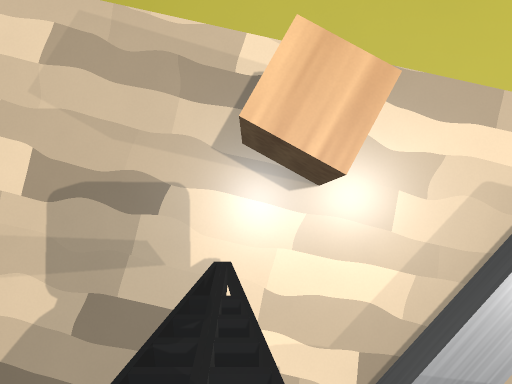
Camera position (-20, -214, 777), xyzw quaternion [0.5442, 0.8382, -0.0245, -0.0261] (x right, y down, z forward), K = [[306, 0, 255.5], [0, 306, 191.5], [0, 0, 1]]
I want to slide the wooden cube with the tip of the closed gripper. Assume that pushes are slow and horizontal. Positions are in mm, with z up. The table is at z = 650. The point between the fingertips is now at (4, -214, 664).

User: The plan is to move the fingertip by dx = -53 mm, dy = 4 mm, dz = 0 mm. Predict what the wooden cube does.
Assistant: It slides along with almost no turn.
